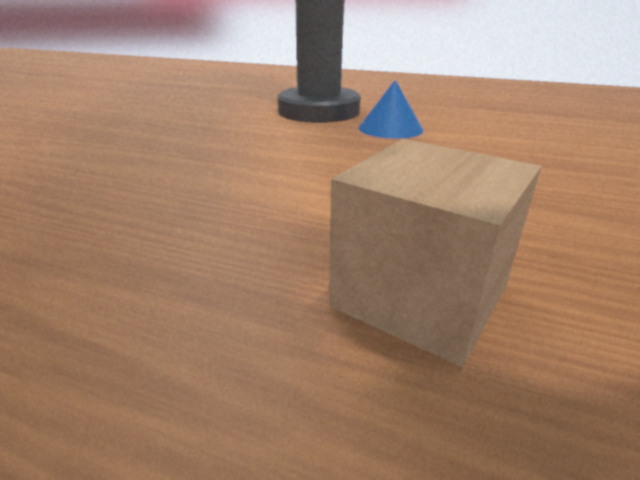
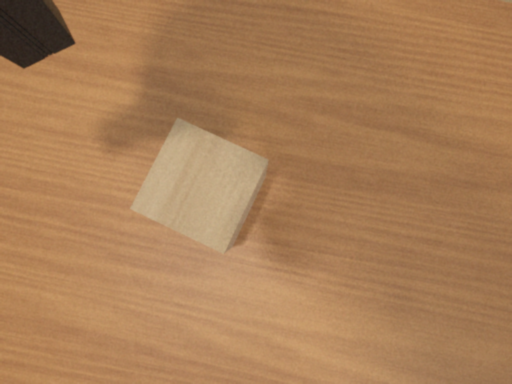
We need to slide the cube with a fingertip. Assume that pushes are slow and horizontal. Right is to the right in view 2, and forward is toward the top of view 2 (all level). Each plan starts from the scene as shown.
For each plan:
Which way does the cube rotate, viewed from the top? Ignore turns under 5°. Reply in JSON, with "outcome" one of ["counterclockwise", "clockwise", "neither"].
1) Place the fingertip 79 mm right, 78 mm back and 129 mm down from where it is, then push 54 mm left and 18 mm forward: {"outcome": "clockwise"}
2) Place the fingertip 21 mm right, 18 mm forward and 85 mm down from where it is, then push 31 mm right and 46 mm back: {"outcome": "clockwise"}
